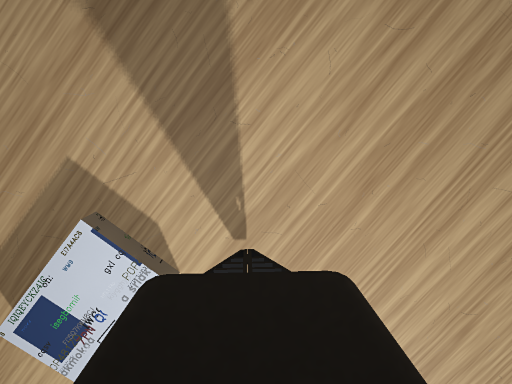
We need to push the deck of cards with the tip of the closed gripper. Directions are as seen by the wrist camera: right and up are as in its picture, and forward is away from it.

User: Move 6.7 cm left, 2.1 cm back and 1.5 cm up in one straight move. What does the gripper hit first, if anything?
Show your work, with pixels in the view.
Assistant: Path of the gripper's tip: (247, 257) to (109, 237)
Height above the table: 0.7 cm to 2.3 cm
Nothing is in the way.
Answer: Nothing

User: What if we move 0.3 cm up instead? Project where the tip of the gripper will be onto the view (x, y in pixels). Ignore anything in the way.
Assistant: (247, 252)
